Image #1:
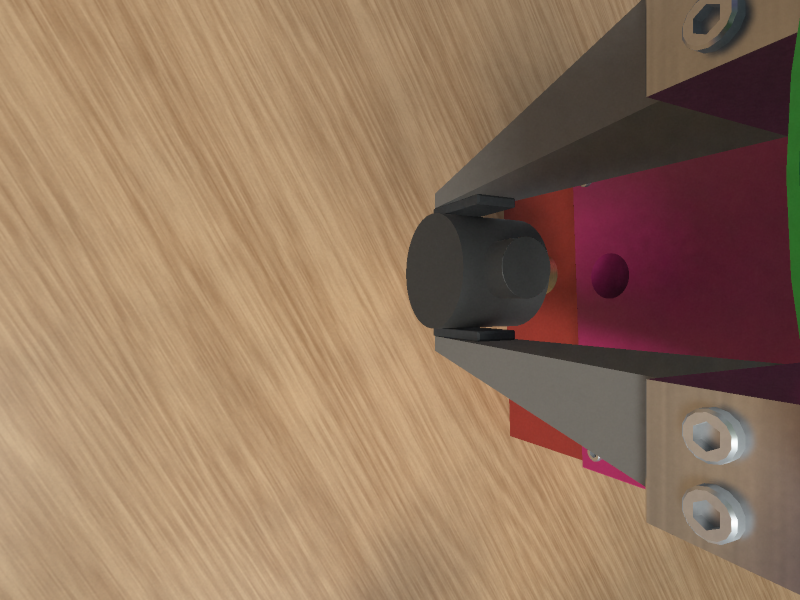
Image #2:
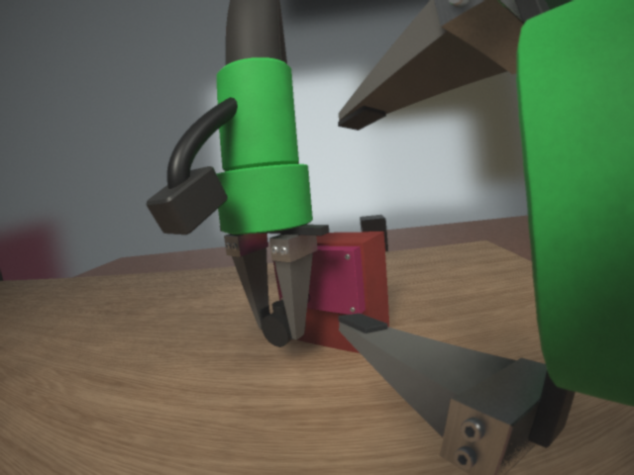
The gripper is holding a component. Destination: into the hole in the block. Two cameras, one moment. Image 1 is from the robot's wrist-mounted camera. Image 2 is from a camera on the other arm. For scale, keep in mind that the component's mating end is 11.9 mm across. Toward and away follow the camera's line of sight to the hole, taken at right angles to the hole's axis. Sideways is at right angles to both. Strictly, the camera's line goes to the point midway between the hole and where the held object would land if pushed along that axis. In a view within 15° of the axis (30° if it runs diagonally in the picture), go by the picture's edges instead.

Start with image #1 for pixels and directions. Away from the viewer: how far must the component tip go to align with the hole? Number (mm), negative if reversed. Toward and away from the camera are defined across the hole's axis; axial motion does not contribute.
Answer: -14.2
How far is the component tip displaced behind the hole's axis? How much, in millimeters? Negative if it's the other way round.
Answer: 14.2
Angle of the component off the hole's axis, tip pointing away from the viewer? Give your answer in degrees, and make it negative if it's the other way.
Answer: 0
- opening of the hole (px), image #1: (609, 276)
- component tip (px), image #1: (543, 274)
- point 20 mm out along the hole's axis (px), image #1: (553, 274)
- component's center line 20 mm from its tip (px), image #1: (486, 272)
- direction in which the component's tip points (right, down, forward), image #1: [0.90, 0.00, 0.43]
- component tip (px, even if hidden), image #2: (299, 314)
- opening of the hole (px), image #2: (305, 296)
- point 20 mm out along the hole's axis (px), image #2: (292, 304)
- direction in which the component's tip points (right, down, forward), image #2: [0.54, -0.21, 0.81]
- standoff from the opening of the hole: 10.2 mm
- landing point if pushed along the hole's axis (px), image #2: (306, 310)
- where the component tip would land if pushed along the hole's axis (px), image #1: (569, 275)
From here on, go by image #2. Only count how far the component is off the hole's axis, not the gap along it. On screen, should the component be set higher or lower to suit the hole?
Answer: higher
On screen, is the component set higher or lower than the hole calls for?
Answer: lower
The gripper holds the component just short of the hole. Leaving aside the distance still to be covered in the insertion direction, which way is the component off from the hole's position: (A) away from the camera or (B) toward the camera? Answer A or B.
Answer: A
